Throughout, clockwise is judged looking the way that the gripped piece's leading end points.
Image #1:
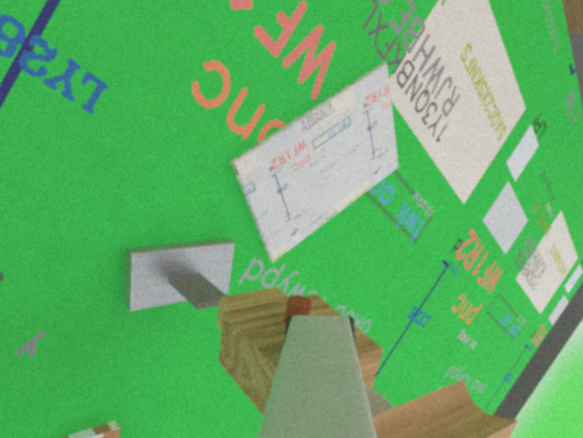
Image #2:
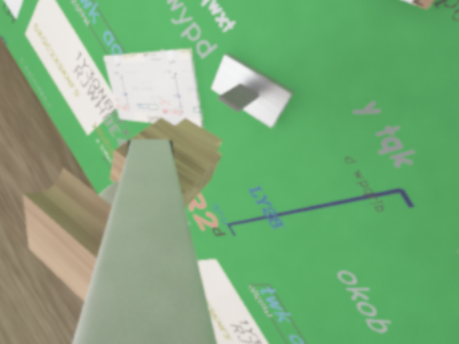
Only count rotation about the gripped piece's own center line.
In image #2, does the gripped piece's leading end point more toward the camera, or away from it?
away

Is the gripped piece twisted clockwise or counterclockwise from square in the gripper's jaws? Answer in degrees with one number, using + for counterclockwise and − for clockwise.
-12
